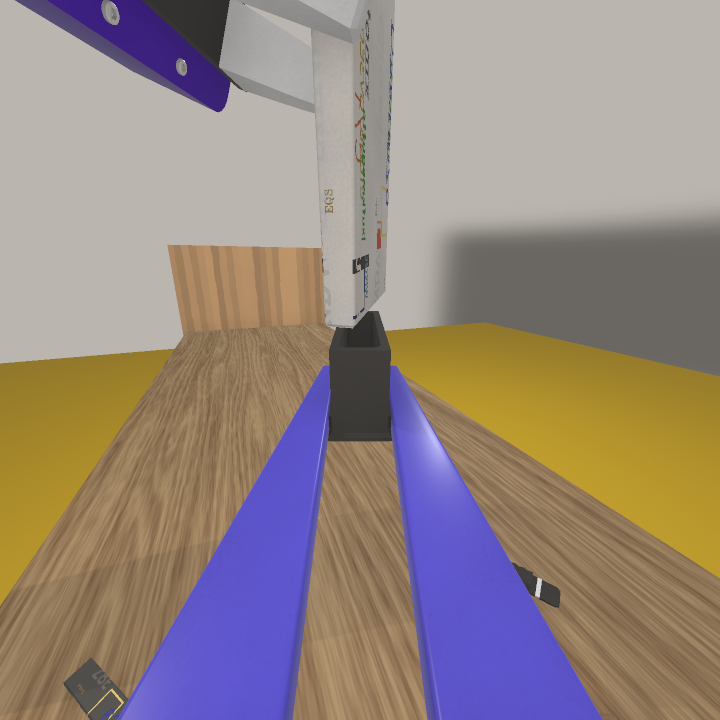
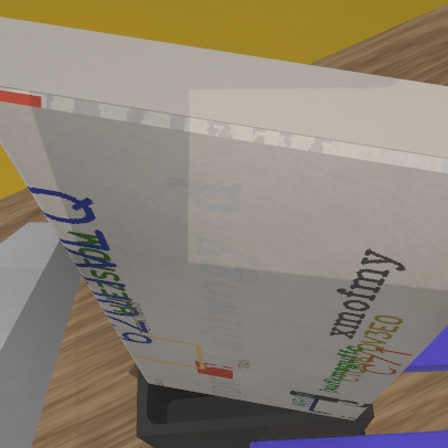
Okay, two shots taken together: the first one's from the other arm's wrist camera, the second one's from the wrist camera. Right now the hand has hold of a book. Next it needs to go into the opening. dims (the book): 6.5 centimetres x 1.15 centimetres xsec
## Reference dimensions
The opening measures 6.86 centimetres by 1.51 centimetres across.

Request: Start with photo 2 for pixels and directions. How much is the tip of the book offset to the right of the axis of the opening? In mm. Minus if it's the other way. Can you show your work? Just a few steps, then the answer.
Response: Leading end at (253, 384), opening at (252, 392)
Gap along the axis ≈ 9.1 mm
Pushed straight in, it lands at (255, 391)
Its miss has a component of 2.5 px right
Scale that way ≈ 3.1 px/mm
Offset = 2.5 / 3.1 = 0.8 mm
=> 0.8
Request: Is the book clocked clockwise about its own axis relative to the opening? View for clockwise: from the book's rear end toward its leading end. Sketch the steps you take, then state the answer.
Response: Across its leading end, its midline runs from (151, 366) to (356, 402)
Matched to the opening, that would run from (148, 391) to (356, 377)
So it's rolled about 14° clockwise
=> Yes
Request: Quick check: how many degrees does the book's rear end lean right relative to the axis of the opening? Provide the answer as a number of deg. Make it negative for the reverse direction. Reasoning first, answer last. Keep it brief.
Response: Leading end at (253, 384)
50 mm back along its center line: (258, 328)
If it were straight, that would be at (240, 329)
The difference has a component of 17.2 px right
At about 4.45 px/mm, that's 17.2 / 4.45 = 3.9 mm
Its rear end leans asin(3.9 / 50) = 4° that way, so its leading end points left
=> 4
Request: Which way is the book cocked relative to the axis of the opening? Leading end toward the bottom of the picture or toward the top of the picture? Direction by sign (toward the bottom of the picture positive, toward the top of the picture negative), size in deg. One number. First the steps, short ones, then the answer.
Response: Leading end at (253, 384)
50 mm back along its center line: (258, 328)
If it were straight, that would be at (240, 329)
The difference has a component of 1.2 px toward the top of the picture
At about 4.21 px/mm, that's 1.2 / 4.21 = 0.3 mm
Its rear end leans asin(0.3 / 50) = 0° that way
=> 0
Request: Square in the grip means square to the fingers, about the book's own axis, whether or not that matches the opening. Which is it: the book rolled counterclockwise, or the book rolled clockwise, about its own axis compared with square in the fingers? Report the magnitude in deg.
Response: 9° clockwise
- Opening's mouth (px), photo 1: (359, 325)
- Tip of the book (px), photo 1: (361, 306)
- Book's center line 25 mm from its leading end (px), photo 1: (361, 247)
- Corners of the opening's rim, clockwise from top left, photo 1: (346, 312), (373, 312), (381, 347), (338, 347)
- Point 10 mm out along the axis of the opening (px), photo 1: (359, 304)
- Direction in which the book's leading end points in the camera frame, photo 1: [0.00, 0.91, 0.41]
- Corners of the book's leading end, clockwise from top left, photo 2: (155, 351), (358, 387), (355, 418), (148, 380)
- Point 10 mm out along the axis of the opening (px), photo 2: (250, 385)
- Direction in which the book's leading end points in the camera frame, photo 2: [-0.03, 0.40, 0.91]
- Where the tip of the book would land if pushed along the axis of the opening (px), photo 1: (361, 326)
